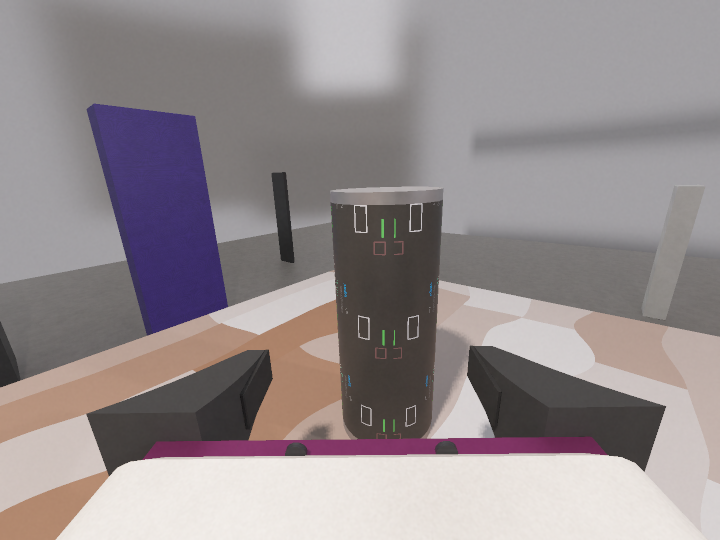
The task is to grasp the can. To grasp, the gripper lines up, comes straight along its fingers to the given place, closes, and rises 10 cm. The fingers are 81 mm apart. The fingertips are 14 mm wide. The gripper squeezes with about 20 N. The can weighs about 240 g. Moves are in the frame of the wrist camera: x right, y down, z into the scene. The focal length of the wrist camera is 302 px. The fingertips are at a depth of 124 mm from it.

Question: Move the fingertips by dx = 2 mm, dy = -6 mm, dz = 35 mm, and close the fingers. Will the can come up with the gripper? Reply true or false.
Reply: true
